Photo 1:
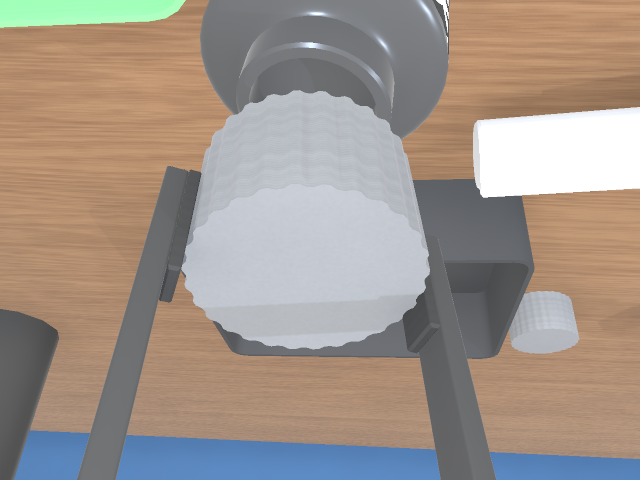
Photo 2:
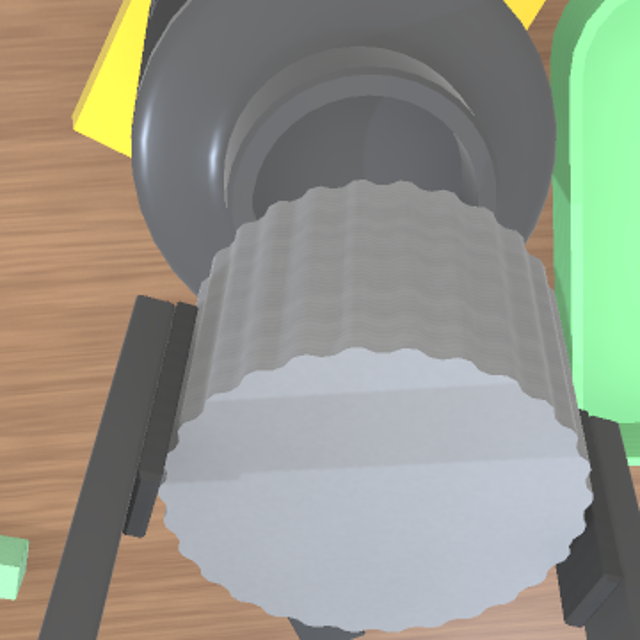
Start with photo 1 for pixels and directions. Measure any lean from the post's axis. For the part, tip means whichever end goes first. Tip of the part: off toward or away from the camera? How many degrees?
Away, 11°

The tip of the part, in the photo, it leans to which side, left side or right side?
left

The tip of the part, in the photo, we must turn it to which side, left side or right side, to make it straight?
right

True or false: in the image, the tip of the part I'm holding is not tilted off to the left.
False

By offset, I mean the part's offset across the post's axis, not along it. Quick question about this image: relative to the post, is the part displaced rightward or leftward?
It's displaced rightward.

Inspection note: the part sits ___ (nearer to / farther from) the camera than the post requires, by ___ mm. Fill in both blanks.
Nearer to, 5 mm

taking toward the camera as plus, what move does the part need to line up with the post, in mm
-5 mm
